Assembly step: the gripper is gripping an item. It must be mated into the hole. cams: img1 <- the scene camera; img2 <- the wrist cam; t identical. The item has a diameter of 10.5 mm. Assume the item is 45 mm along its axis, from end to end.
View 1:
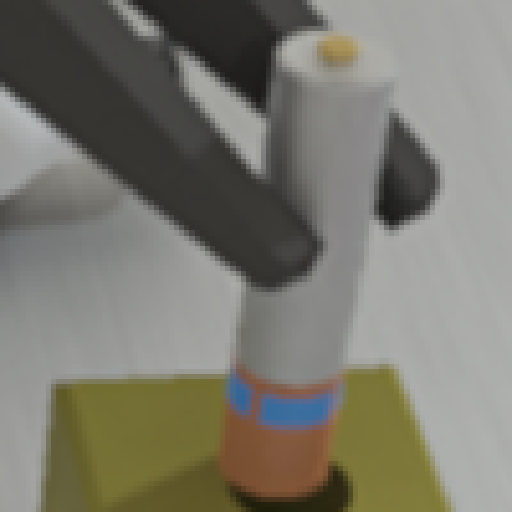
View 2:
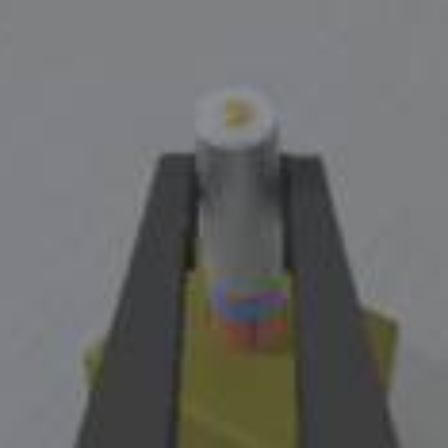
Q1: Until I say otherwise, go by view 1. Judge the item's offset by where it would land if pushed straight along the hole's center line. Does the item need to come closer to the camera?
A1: Yes.
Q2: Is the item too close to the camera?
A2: No.
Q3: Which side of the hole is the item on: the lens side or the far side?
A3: the far side
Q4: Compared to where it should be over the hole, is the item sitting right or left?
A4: left
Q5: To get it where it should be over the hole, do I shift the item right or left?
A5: right
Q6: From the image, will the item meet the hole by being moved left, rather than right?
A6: No
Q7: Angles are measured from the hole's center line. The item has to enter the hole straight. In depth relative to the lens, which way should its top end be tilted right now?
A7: Toward the lens
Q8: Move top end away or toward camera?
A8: toward
